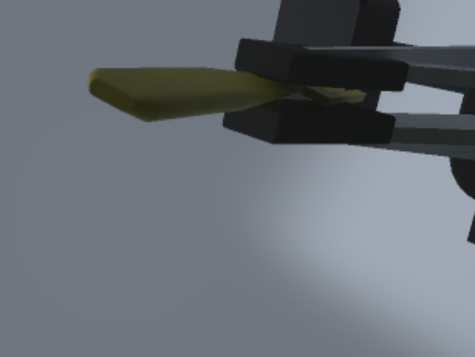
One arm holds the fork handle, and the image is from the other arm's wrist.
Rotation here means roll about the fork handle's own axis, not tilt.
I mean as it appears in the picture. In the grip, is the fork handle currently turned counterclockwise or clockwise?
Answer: Clockwise
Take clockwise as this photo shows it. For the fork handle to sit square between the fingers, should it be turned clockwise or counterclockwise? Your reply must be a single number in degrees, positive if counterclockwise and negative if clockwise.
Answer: 13
